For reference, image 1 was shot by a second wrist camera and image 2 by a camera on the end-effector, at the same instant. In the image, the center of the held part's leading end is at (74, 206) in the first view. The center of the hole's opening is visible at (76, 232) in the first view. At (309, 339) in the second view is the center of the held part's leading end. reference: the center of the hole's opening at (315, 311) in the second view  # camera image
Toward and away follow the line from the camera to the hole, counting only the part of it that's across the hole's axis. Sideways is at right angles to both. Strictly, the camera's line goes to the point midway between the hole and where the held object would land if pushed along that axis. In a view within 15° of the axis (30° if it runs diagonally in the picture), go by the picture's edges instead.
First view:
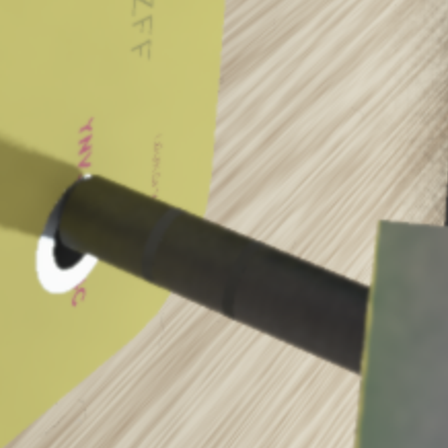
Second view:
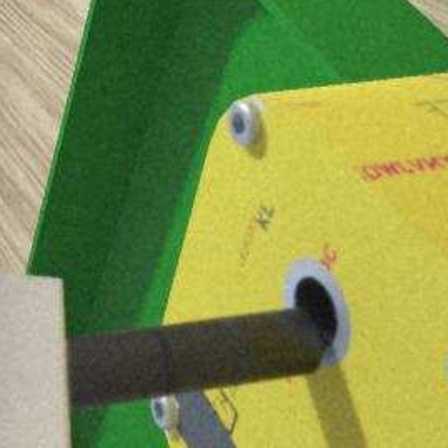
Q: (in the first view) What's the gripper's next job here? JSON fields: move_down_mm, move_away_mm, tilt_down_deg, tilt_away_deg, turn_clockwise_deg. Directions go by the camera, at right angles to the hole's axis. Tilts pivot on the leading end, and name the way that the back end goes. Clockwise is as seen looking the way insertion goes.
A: {"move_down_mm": 1.9, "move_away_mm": 2.3, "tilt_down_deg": -2, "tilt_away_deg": -2, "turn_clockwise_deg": 0}

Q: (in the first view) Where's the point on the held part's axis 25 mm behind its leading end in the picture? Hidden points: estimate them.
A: (339, 319)

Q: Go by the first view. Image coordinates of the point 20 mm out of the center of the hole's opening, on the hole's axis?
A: (281, 313)

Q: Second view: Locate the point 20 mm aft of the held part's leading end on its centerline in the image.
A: (123, 366)

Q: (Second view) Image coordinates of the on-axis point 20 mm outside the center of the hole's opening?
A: (126, 344)

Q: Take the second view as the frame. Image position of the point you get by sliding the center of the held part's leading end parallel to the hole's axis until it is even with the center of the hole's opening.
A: (311, 339)

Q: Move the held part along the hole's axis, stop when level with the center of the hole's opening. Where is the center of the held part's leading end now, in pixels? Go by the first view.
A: (72, 205)

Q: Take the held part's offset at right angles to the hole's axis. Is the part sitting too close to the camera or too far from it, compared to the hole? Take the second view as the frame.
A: Too far

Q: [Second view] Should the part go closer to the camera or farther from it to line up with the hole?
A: Closer
